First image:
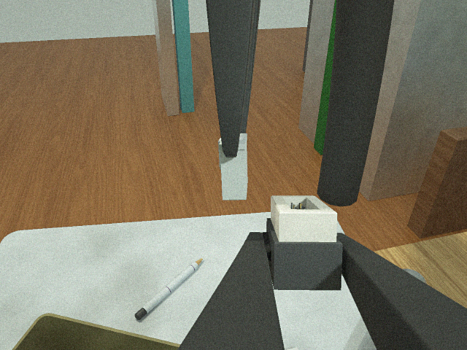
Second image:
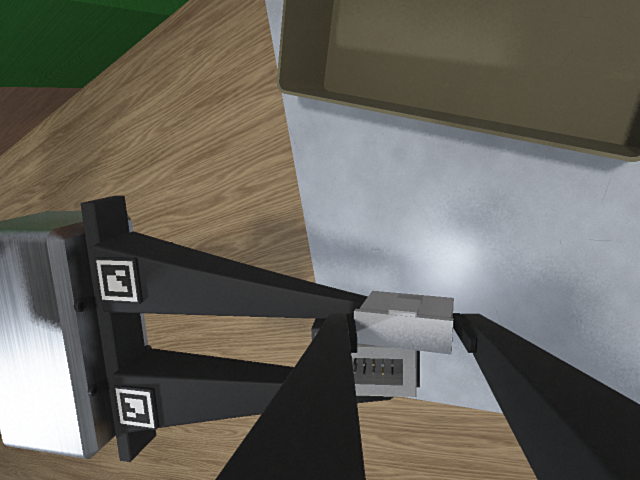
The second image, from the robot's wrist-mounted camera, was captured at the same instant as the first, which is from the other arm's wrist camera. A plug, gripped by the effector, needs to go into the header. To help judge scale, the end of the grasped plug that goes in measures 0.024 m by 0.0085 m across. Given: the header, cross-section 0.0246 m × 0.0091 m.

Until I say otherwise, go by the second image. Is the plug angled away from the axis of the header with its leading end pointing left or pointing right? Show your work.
Leading end at (411, 307)
20 mm back along its center line: (401, 331)
If it were straight, that would be at (414, 334)
The difference has a component of 12.2 px left
At about 3.9 px/mm, that's 12.2 / 3.9 = 3.1 mm
Its back end leans asin(3.1 / 20) = 9° that way, so its leading end points right
So: Right
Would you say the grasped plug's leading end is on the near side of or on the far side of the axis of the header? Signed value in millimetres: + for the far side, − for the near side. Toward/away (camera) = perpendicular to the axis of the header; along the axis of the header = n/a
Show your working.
The second image: leading end at (411, 307), header at (363, 371)
The first image: leading end at (236, 190), header at (299, 202)
Let g be the gap along the axis, d the offset away from the second image's camera, and s the offset to the right in the second image
s ≈ 13.8 mm
In the second image it looks -20.5 mm out along the axis: 0.47 g + 0.88 d - 0.08 s = -20.5
In the first image it looks 4.0 mm out along the axis: 0.99 g + 0.02 d + 0.17 s = 4.0
Solving: g = 2.1 mm, d = -23.2 mm
So: -23.2
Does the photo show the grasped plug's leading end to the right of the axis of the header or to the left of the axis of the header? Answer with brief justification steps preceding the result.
Leading end at (411, 307), header at (363, 371)
Gap along the axis ≈ 2.1 mm
Pushed straight in, it lands at (411, 305)
Its miss has a component of 44.9 px right
Scale that way ≈ 3.26 px/mm
Offset = 44.9 / 3.26 = 13.8 mm
So: Right
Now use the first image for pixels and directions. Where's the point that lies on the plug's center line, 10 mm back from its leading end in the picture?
(235, 165)
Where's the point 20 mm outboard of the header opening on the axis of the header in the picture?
(300, 145)
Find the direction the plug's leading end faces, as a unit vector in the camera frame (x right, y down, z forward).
[0.04, 0.97, 0.25]
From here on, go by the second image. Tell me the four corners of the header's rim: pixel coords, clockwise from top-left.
(324, 357), (402, 359), (403, 385), (325, 383)
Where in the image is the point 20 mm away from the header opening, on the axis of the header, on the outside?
(359, 405)
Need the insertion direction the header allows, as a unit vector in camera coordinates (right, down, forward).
[0.15, -0.22, 0.96]
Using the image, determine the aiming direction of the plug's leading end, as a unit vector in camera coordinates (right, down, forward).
[0.30, -0.19, 0.93]
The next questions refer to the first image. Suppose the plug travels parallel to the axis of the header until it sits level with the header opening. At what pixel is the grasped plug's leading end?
(236, 195)
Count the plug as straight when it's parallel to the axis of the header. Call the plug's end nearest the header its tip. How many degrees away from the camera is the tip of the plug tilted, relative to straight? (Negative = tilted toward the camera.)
9°
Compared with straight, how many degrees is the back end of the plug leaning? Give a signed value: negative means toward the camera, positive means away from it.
-9°
